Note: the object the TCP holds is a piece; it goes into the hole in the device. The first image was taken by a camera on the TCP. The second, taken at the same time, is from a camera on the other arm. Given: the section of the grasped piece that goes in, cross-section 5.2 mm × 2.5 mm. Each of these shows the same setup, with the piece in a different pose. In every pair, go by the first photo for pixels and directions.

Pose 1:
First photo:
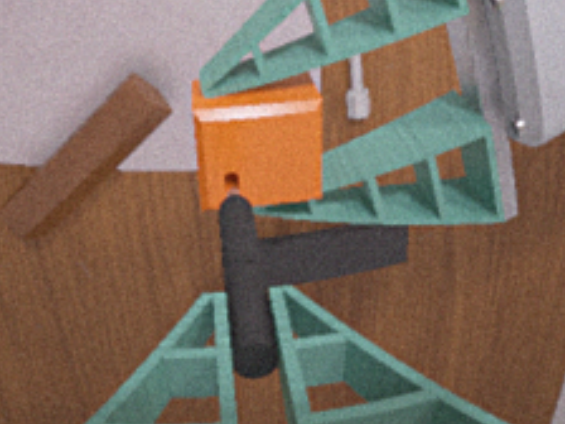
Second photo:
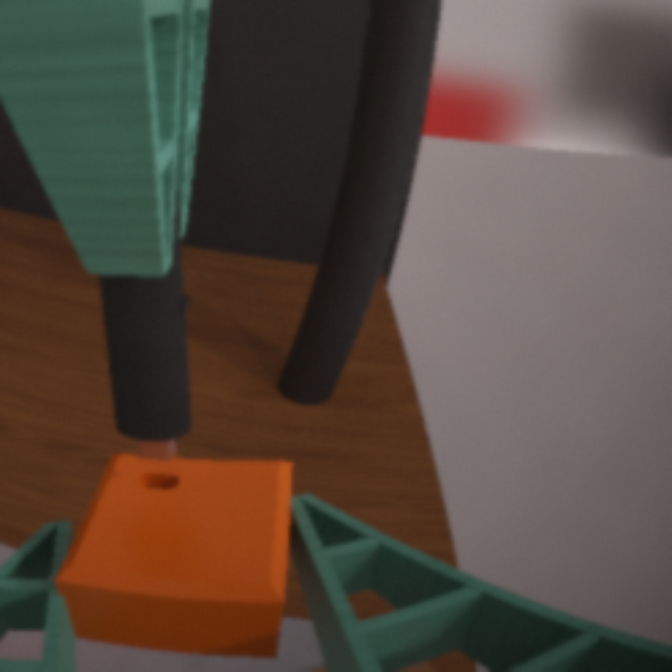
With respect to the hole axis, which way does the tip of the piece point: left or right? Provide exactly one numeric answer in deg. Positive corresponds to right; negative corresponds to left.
0
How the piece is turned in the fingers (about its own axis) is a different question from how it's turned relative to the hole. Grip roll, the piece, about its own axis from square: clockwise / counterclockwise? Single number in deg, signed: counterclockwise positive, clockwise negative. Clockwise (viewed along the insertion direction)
0
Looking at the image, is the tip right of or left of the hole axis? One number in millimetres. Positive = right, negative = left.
0.0
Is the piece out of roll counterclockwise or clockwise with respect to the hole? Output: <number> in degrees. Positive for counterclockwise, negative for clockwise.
0

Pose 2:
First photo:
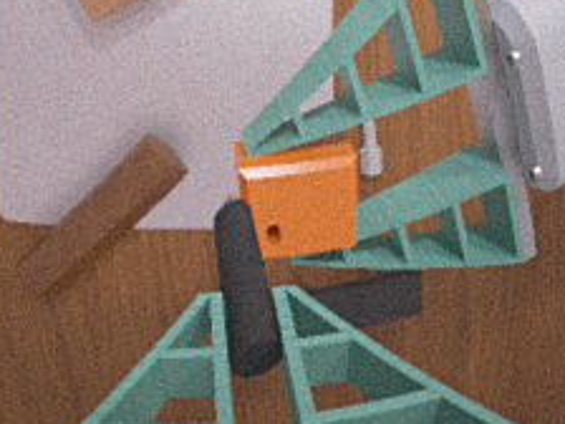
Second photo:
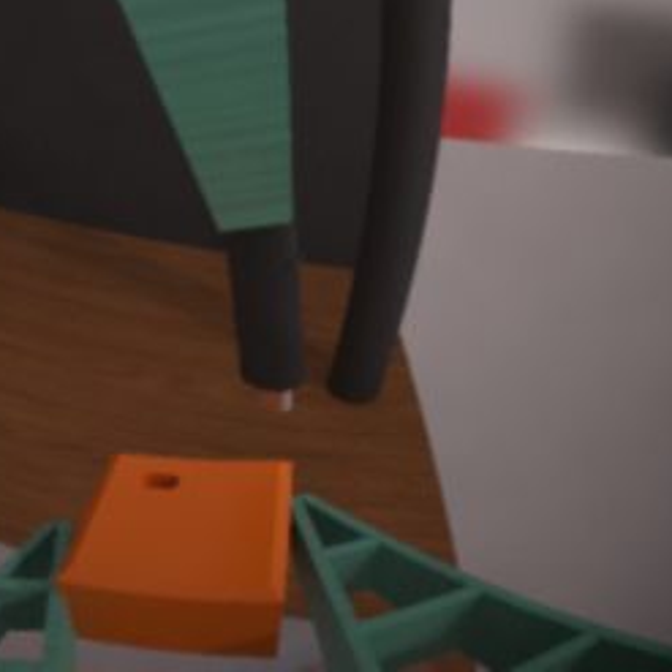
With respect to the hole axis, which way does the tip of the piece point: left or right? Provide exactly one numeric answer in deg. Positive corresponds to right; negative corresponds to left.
-1
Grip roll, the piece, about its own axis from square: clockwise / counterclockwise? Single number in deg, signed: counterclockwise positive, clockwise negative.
-31
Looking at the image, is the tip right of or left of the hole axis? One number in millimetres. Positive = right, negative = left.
-7.9
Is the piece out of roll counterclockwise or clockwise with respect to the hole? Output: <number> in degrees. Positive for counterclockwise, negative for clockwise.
-31
